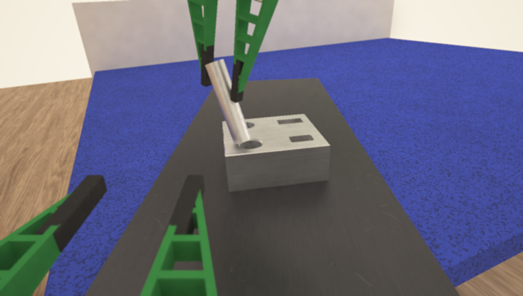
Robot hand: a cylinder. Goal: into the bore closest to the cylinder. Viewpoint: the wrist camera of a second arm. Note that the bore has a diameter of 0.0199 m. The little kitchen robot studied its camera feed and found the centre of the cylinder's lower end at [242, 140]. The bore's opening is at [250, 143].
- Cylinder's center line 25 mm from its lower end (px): [232, 114]
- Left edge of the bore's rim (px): [239, 144]
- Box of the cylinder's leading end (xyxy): [234, 137, 251, 144]
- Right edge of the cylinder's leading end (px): [251, 137]
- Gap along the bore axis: 3 mm
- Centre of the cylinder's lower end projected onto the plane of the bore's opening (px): [242, 143]
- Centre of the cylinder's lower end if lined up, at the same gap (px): [250, 140]

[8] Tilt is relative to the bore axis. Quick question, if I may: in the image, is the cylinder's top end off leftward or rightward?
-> It is off 15.0° leftward.

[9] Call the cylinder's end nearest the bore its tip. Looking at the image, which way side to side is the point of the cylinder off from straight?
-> Right

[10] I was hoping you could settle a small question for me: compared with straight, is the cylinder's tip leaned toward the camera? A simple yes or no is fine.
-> Yes
